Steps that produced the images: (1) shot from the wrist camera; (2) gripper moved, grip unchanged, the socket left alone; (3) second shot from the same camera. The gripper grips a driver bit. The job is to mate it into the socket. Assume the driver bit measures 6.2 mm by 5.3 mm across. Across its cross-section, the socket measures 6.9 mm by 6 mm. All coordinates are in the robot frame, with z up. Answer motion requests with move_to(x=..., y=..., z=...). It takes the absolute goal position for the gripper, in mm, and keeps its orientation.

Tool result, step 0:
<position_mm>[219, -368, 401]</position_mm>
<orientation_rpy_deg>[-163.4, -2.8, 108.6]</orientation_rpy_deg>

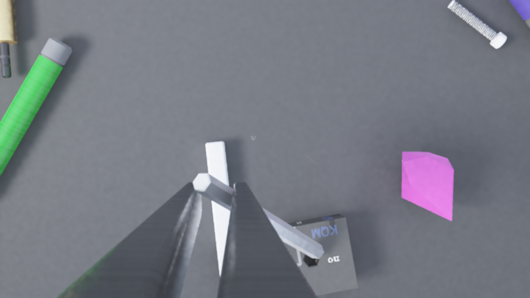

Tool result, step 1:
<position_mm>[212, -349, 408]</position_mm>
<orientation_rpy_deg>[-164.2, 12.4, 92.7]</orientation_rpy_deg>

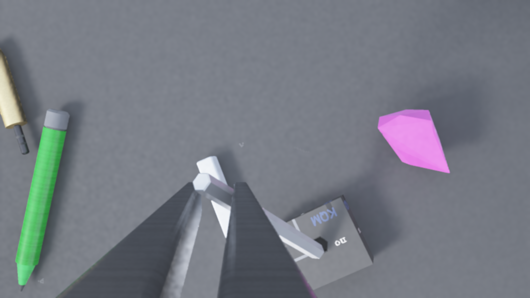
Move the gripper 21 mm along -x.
move_to(x=191, y=-349, z=408)

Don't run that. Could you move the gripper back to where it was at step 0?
move_to(x=219, y=-368, z=401)
